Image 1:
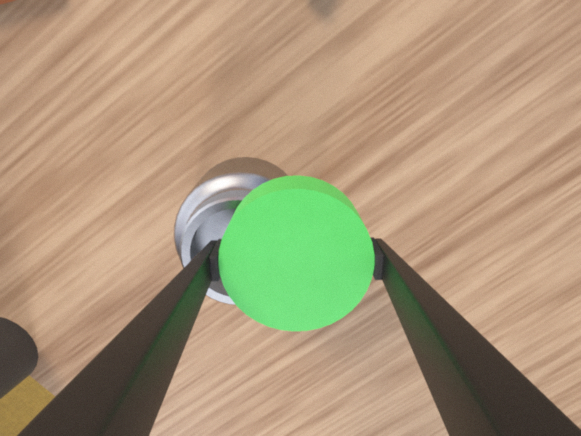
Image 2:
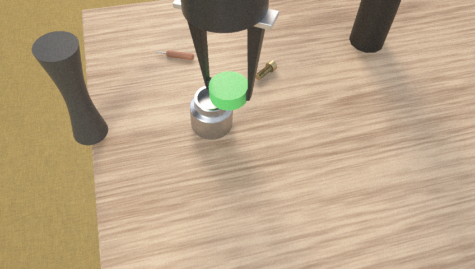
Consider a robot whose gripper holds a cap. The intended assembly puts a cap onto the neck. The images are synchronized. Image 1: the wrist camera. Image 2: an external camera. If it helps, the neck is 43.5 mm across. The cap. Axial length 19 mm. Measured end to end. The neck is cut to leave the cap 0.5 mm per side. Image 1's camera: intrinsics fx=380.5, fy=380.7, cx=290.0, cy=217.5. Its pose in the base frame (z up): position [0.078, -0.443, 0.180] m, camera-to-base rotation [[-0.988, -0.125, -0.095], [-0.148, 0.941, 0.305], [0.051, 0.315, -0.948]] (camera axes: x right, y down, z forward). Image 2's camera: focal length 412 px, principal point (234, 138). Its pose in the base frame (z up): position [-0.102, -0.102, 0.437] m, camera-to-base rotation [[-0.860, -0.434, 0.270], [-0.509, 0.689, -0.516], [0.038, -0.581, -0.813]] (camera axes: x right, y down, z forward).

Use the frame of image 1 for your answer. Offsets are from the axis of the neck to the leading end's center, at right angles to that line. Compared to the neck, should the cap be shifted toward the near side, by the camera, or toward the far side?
Toward the far side, 7.7 mm.
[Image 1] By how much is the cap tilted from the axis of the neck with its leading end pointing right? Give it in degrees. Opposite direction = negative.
3.5
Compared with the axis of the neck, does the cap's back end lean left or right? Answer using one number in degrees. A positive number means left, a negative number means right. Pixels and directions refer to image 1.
3.5
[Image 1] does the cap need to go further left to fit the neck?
yes
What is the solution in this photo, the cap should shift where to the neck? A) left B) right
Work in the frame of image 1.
A
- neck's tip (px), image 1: (239, 254)
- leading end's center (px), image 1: (296, 241)
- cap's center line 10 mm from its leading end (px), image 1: (296, 253)
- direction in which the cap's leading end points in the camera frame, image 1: [0.01, -0.31, 0.95]
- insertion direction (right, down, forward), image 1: [-0.05, -0.32, 0.95]
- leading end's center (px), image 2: (229, 96)
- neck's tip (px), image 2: (211, 97)
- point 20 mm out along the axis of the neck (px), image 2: (211, 86)
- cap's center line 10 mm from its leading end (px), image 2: (228, 90)
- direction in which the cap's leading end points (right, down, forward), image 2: [0.02, 0.60, 0.80]
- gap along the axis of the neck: 5.3 mm
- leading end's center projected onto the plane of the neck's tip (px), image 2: (228, 98)
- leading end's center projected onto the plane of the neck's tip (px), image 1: (295, 236)
